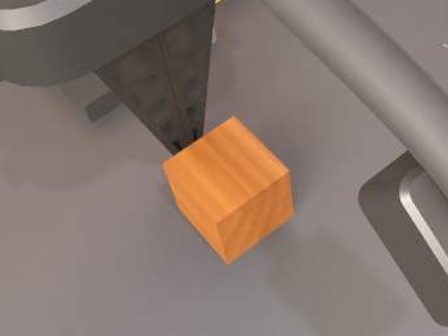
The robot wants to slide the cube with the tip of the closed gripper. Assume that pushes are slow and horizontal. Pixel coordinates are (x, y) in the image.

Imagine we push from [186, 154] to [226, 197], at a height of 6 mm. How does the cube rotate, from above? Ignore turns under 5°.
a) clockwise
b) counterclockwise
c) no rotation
c
